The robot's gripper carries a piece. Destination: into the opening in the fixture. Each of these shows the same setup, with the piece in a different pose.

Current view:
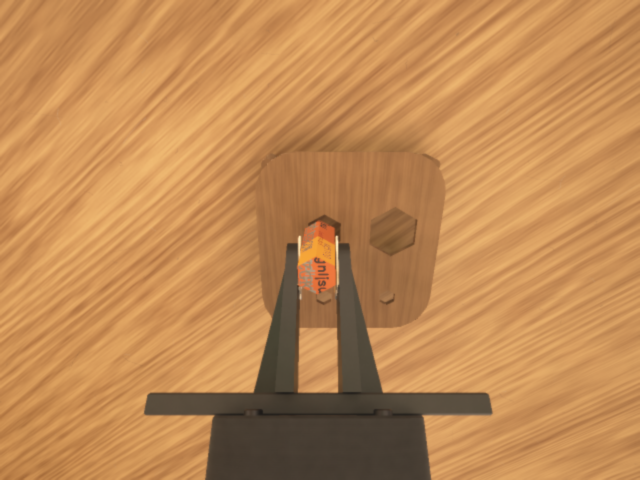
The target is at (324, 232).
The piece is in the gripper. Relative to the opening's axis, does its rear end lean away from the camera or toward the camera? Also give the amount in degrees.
0.0°
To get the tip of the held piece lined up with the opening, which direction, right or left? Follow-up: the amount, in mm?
right, 1.8 mm
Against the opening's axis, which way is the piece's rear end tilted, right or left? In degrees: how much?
left, 2.1°
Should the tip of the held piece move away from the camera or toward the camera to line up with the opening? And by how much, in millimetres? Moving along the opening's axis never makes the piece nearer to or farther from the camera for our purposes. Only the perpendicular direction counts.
0.0 mm
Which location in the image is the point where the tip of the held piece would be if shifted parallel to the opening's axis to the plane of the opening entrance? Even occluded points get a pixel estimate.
(320, 232)
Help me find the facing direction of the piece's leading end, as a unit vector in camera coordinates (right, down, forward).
[0.04, -0.40, 0.92]

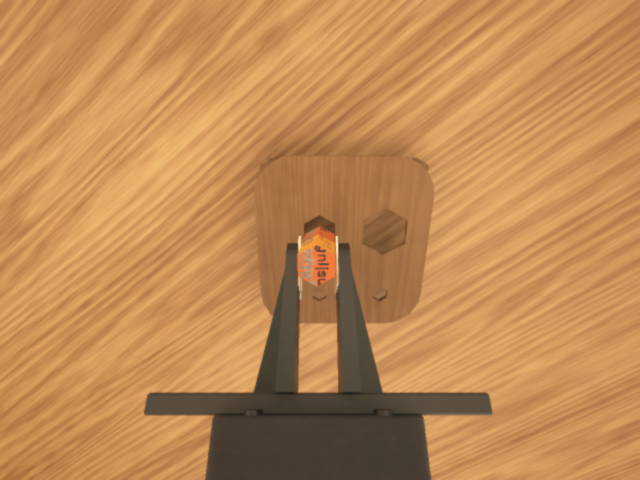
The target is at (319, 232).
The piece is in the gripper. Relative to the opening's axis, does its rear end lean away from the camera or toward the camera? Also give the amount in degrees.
toward, 10.2°
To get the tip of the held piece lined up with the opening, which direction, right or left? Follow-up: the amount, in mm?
left, 0.1 mm
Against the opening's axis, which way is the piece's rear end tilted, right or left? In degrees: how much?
left, 1.9°
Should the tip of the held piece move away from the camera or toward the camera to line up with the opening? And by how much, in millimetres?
0.0 mm
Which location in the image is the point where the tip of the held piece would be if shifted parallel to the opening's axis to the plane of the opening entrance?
(319, 232)
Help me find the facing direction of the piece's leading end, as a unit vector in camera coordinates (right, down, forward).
[0.04, -0.23, 0.97]

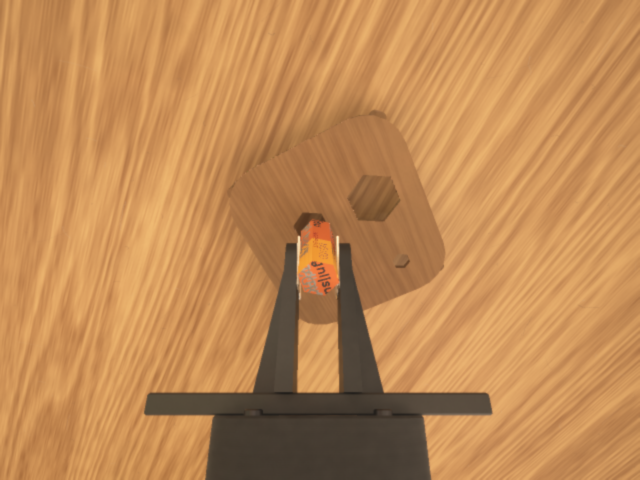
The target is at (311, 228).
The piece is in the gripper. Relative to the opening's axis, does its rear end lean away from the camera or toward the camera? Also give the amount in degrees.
away, 2.2°
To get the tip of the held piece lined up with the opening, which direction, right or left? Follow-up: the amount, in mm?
left, 2.8 mm
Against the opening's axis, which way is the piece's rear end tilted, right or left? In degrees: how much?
right, 0.5°
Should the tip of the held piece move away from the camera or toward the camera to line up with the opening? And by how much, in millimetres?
0.0 mm
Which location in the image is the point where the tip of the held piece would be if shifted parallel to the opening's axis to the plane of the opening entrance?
(317, 228)
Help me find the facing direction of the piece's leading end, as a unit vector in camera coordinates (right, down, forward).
[-0.01, -0.45, 0.90]

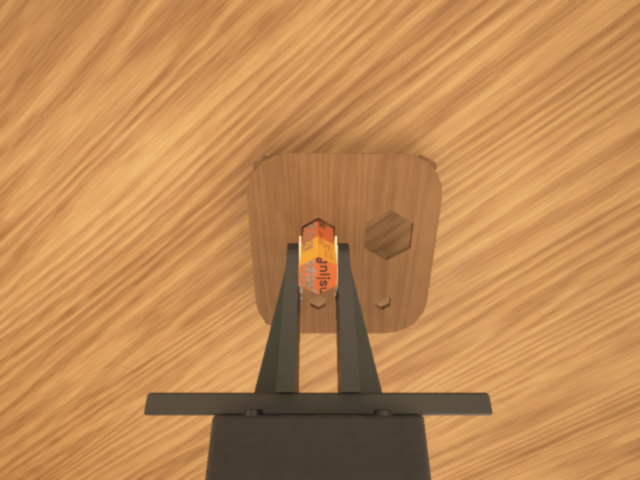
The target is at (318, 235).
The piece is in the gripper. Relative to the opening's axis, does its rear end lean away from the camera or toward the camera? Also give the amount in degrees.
0.0°
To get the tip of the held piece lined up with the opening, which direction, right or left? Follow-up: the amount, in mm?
0.0 mm
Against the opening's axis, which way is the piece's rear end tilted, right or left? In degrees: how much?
0.0°
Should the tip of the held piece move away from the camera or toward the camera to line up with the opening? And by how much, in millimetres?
0.0 mm
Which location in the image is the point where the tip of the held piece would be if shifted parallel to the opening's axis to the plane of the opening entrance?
(318, 235)
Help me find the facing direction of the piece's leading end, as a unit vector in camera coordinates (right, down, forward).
[0.00, -0.40, 0.92]

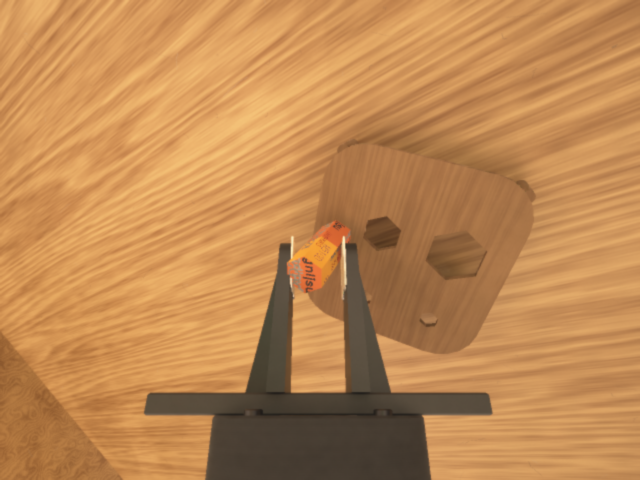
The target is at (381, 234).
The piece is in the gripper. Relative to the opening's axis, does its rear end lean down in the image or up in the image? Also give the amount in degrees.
up, 0.9°
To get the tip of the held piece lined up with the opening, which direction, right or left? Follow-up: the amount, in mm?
right, 18.2 mm
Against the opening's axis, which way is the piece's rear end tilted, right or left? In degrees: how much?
left, 0.2°
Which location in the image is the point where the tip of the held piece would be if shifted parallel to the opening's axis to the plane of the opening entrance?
(339, 232)
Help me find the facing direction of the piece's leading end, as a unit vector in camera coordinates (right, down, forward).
[0.34, -0.40, 0.85]

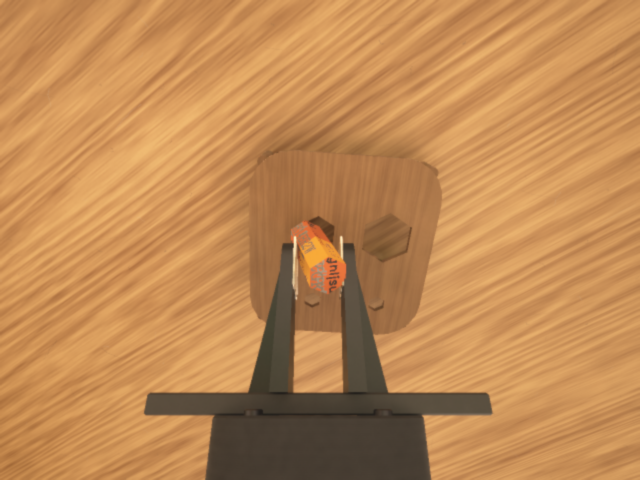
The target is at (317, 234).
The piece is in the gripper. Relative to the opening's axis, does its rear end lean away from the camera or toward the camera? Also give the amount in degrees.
away, 0.3°
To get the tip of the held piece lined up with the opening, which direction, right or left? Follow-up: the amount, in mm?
right, 5.0 mm
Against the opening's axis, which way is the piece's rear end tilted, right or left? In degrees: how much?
right, 14.1°
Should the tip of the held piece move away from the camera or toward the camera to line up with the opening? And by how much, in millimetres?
toward, 0.3 mm
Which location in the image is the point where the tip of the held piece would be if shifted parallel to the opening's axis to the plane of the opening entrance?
(305, 234)
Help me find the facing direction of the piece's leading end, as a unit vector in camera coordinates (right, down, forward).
[-0.24, -0.40, 0.88]

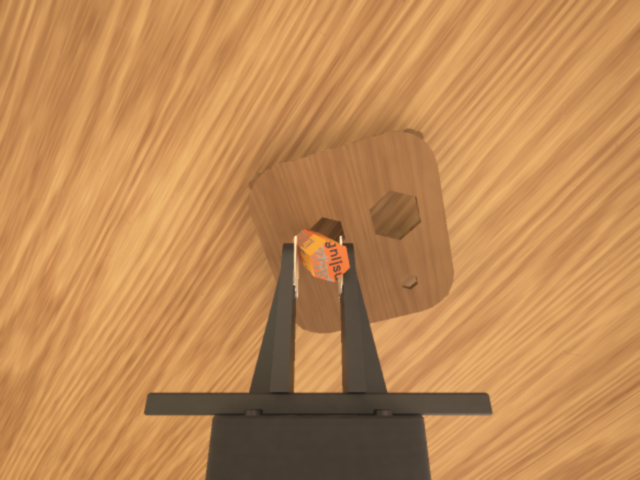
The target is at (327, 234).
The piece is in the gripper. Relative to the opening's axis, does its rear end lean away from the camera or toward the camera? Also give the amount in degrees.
toward, 13.4°
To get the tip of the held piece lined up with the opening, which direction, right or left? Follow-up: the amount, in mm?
right, 8.5 mm
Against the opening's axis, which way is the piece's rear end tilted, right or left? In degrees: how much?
right, 13.9°
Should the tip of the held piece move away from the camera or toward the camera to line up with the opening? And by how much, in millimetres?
toward, 3.0 mm
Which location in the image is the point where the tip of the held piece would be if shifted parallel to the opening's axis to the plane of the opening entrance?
(307, 240)
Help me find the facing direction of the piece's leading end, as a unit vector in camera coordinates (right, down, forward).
[-0.24, -0.17, 0.96]

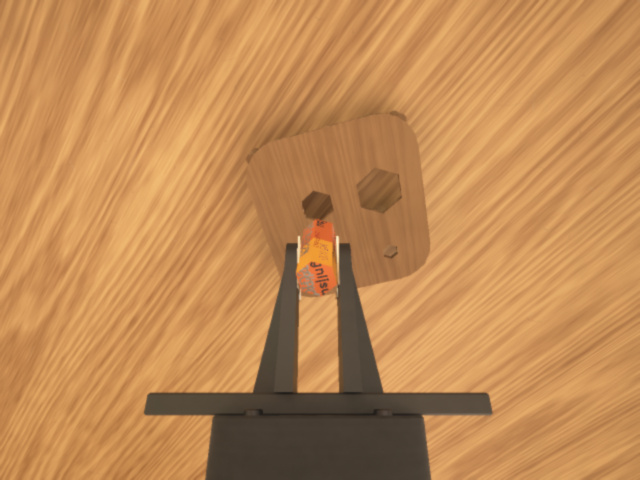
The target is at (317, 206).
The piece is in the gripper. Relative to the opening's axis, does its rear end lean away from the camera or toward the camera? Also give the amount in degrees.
away, 0.5°
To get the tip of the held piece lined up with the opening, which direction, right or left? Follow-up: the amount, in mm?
left, 0.7 mm
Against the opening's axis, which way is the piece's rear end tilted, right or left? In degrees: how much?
left, 3.2°
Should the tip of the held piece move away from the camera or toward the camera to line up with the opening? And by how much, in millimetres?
toward, 3.9 mm
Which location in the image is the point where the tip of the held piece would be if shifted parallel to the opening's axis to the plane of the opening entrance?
(319, 214)
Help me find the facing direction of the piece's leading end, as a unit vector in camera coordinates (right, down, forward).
[0.04, -0.46, 0.89]
